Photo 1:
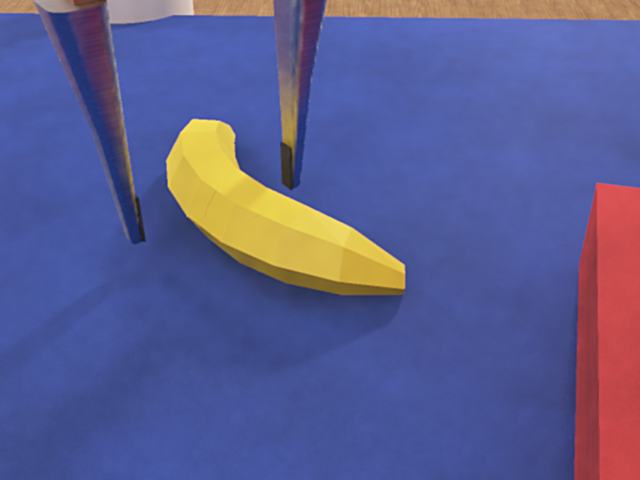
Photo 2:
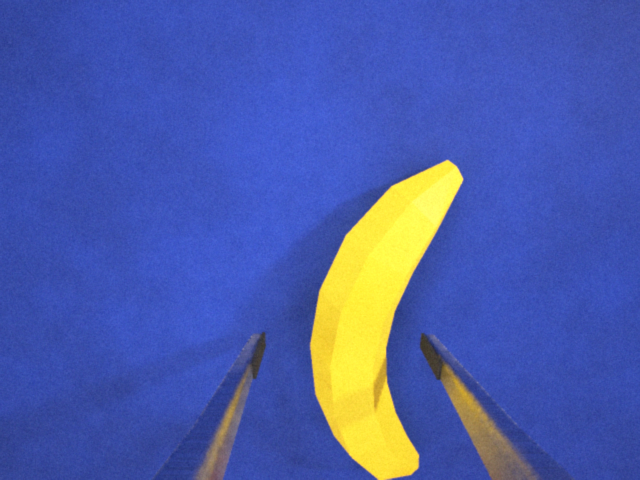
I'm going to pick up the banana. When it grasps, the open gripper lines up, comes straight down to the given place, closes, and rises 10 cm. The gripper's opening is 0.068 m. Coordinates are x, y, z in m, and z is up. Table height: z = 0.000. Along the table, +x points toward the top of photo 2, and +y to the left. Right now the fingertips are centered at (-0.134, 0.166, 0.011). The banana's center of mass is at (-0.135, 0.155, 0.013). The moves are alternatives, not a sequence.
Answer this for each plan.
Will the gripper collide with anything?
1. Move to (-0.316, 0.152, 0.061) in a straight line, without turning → No
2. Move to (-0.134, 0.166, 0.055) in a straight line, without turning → No
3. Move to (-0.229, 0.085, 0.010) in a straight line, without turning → Yes
